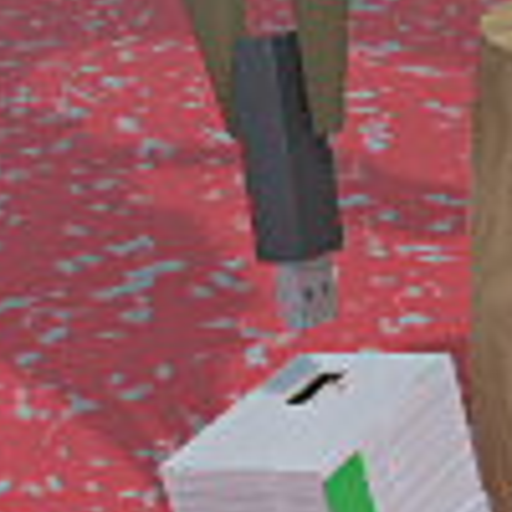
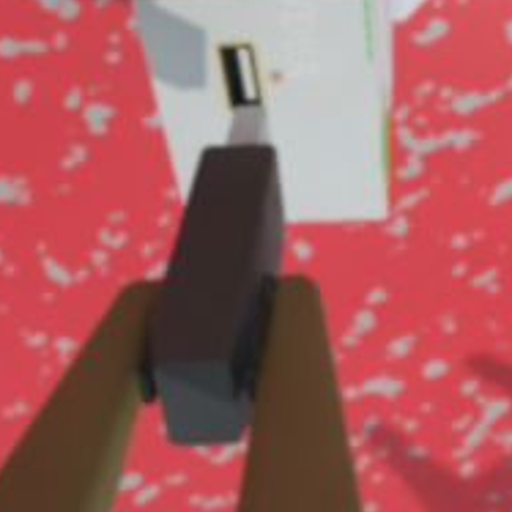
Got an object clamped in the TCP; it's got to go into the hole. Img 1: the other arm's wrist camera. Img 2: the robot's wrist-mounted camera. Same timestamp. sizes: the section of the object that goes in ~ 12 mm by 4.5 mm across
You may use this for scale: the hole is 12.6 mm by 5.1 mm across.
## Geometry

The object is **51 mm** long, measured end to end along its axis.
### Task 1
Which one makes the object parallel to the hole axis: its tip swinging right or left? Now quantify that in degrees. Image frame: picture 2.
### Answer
3° left
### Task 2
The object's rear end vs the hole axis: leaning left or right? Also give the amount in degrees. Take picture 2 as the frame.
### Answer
3° left
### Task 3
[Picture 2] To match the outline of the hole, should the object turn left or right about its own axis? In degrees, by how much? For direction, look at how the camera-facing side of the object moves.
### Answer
0°
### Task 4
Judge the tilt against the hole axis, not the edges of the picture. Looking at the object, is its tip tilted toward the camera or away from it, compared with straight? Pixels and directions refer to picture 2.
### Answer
away
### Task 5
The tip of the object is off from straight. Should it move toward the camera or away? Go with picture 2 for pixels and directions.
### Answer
toward
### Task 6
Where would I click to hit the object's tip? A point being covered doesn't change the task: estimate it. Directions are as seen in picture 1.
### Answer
[310, 323]
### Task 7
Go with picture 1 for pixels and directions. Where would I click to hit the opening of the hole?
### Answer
[315, 388]
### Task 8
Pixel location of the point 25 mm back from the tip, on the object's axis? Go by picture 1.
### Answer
[290, 182]
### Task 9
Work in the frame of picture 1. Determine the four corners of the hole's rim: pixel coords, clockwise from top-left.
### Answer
[285, 403], [321, 373], [344, 373], [309, 403]
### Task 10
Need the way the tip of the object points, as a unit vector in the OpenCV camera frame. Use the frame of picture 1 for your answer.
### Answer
[0.15, 0.93, 0.33]
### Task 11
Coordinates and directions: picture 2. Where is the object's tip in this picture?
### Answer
[255, 142]
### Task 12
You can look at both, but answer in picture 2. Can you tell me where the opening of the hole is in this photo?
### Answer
[240, 77]
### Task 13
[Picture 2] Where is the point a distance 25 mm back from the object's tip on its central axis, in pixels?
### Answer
[231, 250]
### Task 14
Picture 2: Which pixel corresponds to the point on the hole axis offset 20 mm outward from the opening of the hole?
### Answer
[225, 172]
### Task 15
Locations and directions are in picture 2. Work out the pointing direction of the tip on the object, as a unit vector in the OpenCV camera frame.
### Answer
[0.03, -0.50, 0.86]
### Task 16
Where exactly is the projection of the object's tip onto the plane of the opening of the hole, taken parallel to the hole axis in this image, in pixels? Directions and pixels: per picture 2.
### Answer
[264, 82]
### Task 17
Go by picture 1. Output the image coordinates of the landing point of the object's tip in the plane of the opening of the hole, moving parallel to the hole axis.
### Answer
[328, 391]
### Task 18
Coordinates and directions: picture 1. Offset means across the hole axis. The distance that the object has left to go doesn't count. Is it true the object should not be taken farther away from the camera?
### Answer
No
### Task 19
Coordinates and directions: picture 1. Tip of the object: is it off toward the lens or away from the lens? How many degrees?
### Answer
Toward the lens, 9°
